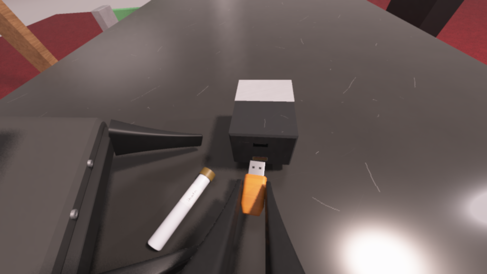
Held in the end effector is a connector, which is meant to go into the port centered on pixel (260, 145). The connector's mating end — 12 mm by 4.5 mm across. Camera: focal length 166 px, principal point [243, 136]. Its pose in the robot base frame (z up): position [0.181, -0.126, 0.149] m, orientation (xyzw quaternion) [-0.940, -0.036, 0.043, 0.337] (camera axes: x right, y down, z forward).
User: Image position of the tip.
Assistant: [257, 162]
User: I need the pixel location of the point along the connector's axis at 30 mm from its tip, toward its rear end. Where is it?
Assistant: [252, 200]
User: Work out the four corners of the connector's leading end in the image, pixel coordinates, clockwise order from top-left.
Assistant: [250, 160], [265, 162], [264, 164], [250, 162]
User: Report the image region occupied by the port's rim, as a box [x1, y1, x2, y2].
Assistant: [252, 142, 268, 147]
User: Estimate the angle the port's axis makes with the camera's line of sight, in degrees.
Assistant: 53°
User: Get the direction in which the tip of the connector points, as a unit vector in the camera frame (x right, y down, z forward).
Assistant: [0.16, -0.83, 0.54]
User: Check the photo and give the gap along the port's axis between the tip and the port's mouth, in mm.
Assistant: 11.6 mm
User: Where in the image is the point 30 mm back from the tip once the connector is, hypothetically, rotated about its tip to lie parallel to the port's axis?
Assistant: [255, 199]
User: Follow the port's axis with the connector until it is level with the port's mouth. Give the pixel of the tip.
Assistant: [258, 150]
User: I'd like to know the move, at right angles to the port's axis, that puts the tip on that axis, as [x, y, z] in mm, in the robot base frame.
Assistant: [1.7, 0.0, 8.3]
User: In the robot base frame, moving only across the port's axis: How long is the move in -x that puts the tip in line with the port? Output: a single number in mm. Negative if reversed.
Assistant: -1.7
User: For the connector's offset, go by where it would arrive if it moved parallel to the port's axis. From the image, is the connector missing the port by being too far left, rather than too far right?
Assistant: Yes
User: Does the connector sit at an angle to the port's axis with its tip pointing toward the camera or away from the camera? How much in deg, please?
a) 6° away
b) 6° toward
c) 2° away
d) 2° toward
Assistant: b
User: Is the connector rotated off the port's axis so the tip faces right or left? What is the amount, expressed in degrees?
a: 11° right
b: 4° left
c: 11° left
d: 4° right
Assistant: d
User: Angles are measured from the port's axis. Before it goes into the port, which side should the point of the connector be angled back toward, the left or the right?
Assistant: It should be angled back toward the left.
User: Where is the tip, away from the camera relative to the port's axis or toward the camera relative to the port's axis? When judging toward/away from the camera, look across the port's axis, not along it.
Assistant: Away
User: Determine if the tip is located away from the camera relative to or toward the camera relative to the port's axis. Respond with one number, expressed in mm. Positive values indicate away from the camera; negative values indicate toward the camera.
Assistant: 8.3
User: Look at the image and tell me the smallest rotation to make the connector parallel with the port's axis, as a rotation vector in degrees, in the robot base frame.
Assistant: [-6, 0, 4]
